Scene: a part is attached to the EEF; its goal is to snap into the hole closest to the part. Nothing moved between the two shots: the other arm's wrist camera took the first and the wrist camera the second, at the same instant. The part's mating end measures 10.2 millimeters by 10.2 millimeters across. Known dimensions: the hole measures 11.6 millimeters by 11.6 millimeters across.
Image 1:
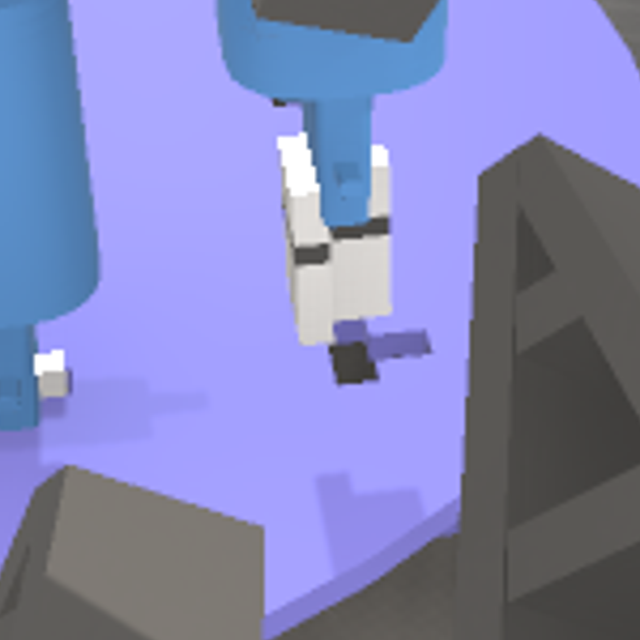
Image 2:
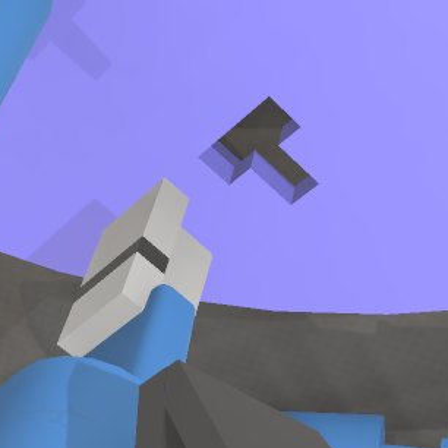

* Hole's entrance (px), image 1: [379, 347]
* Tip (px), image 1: [341, 311]
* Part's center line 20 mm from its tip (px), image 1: [335, 155]
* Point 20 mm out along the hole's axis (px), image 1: [379, 204]
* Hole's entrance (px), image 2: [269, 161]
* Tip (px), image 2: [169, 231]
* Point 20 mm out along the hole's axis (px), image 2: [242, 272]
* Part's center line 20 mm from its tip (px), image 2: [127, 355]
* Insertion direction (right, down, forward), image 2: [0.16, -0.72, 0.67]
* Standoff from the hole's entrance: 0.0120 m
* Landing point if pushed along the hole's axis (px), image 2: [189, 169]
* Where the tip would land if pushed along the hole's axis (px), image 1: [343, 396]
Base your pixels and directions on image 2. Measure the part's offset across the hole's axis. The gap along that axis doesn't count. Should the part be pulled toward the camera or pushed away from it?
pulled
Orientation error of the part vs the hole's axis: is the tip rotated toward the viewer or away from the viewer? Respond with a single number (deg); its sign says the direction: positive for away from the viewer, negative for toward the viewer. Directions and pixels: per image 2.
0
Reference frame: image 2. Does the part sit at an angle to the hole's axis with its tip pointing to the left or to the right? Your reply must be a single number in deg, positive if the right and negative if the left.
1
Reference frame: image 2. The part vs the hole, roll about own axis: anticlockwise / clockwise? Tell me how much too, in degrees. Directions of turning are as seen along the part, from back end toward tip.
0 degrees
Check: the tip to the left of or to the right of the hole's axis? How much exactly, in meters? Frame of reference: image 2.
0.0085 m left
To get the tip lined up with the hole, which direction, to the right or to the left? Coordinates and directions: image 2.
Right
